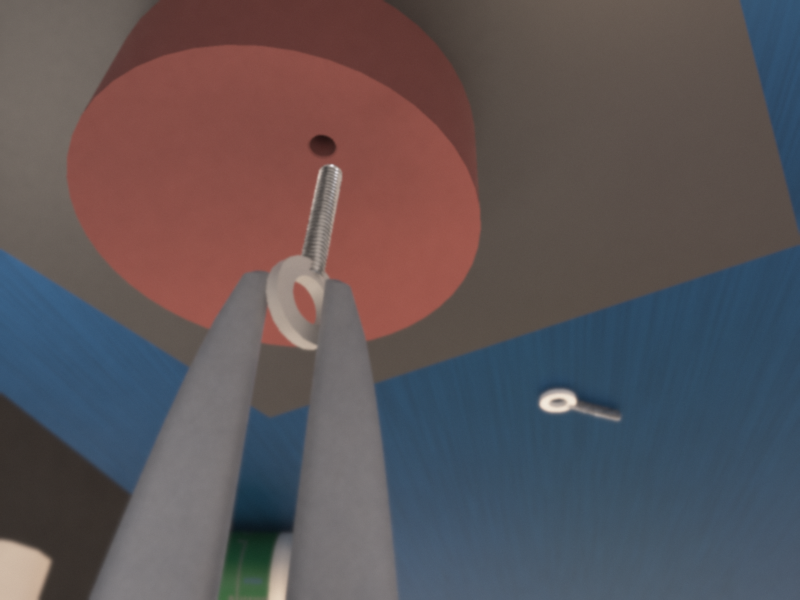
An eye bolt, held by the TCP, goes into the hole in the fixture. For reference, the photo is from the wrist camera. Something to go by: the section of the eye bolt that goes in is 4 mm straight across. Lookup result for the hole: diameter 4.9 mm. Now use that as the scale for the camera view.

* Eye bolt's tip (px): (331, 172)
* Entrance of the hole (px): (322, 147)
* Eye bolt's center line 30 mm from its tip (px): (303, 312)
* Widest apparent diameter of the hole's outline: 27 px
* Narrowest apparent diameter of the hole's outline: 21 px
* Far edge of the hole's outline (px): (320, 157)
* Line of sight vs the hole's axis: 38°
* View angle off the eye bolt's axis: 42°
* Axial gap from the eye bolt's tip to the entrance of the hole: 10.8 mm

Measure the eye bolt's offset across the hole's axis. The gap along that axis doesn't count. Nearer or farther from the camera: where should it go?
farther

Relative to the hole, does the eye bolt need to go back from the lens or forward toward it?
Back from the lens, 3.6 mm.

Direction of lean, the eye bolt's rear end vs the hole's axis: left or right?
Left

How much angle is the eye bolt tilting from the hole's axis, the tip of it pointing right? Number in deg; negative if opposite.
+2

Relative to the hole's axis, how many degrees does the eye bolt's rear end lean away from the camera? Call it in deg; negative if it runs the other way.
+1
